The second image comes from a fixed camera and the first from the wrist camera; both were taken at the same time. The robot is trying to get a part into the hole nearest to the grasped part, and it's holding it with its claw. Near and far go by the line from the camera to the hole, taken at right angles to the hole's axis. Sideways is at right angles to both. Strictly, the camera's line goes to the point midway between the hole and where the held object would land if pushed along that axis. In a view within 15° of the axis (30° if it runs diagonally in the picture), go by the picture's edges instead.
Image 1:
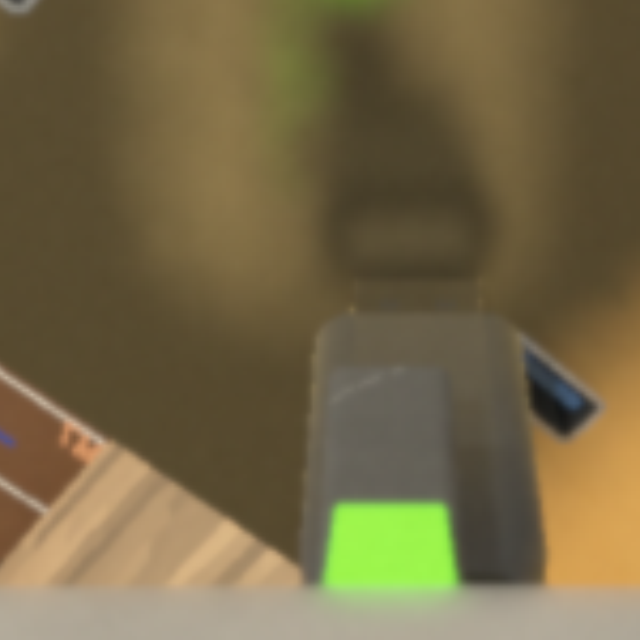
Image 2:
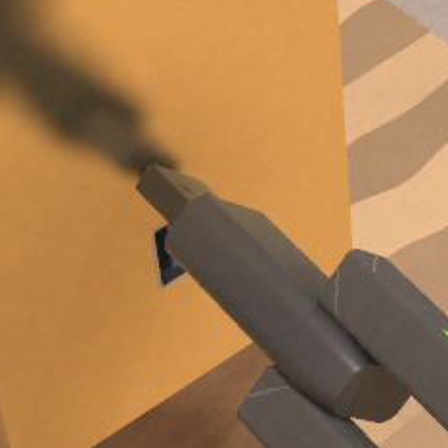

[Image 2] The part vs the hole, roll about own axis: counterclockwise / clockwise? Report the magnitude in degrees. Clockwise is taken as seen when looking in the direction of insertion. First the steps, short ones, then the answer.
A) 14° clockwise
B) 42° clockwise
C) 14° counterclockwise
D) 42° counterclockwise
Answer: Across its tip, its midline runs from (159,195) to (176,171)
Matched to the hole, that would run from (155,190) to (180,176)
So it's rolled about 42° counterclockwise
Answer: D
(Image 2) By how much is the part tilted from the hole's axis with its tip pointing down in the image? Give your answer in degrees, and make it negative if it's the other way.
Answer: -2
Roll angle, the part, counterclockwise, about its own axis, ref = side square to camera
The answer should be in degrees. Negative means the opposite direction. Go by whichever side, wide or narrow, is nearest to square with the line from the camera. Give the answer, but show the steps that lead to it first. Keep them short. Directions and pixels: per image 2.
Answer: Across its tip, its midline runs from (159,195) to (176,171)
Square to the camera, that would run from (156,194) to (178,172)
So it's rolled about 18° counterclockwise
Answer: 18
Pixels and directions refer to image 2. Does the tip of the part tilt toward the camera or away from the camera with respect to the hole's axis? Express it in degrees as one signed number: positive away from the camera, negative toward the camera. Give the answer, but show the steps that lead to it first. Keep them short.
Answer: If it were straight, the part would be seen about 53° from end-on
It's seen about 52° from end-on
Its tail end leans 53 - 52 = 1° toward the camera, so its tip points away from the camera
Answer: 1
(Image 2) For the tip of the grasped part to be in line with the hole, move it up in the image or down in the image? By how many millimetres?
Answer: Down, 6.9 mm
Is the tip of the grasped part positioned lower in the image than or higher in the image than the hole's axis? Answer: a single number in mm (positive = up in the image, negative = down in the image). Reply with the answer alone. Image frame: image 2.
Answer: 6.9
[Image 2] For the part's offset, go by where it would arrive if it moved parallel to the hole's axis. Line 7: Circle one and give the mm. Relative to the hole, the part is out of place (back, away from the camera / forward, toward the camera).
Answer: Forward, toward the camera, 15.4 mm
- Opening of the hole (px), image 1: (539,388)
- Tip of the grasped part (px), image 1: (416,298)
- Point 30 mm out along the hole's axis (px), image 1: (575,558)
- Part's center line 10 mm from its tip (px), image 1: (417,349)
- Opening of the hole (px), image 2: (171,251)
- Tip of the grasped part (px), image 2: (167,183)
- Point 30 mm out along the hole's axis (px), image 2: (292,369)
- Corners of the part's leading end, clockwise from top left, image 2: (150,162), (201,179), (184,203), (133,187)
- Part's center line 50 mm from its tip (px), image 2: (375,394)
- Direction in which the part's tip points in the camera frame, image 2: [-0.61, -0.52, 0.60]
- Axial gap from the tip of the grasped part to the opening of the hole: 2.0 mm
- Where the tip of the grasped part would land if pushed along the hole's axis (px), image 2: (160,176)
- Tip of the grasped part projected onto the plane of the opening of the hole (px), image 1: (415,289)
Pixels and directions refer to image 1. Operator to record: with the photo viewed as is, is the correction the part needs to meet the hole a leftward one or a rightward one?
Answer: Rightward
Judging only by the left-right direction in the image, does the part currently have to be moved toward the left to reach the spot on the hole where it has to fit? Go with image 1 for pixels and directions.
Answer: No
